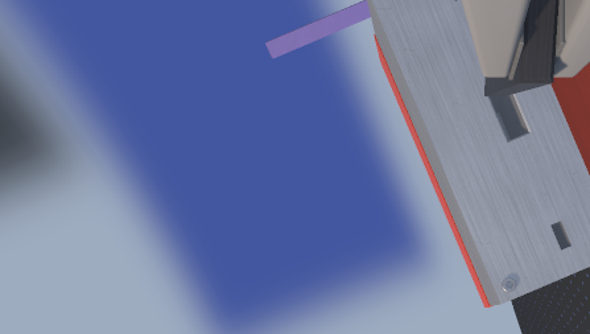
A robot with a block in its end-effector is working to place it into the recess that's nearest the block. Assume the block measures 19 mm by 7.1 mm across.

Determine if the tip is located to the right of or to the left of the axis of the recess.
left
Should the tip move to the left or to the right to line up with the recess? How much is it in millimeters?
8.7 mm right
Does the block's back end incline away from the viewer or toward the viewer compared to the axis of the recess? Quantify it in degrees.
19.0° toward
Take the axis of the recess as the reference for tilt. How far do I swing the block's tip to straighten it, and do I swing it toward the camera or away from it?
19.0°, toward the camera
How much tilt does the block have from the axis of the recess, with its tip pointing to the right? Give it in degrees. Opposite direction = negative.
-6.4
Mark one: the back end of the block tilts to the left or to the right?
right
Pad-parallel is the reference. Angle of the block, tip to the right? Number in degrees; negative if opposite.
-1.2
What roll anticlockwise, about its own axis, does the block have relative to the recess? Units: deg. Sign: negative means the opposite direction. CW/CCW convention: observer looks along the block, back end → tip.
-23.0
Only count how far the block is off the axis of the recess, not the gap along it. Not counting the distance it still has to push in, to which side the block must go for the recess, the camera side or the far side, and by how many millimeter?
To the camera side, 8.0 mm.
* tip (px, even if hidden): (495, 67)
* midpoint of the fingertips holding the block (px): (528, 55)
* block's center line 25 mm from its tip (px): (504, 60)
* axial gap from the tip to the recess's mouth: 13.6 mm
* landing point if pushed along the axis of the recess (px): (491, 84)
